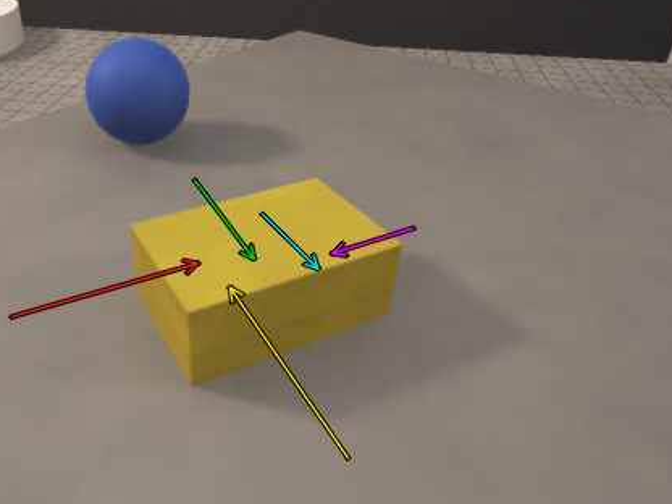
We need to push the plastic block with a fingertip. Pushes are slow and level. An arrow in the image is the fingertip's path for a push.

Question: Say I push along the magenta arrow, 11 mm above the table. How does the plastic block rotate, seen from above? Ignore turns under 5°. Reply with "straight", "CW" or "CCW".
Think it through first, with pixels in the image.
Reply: The push goes from (413, 228) to (332, 253).
In the image, it goes mostly left.
The center of mass is at (261, 270). Projected to the push's height, it's at (261, 275).
The push's line passes through the center of mass.
Pushing left, through the center of mass, slides it with almost no turn.
Answer: straight
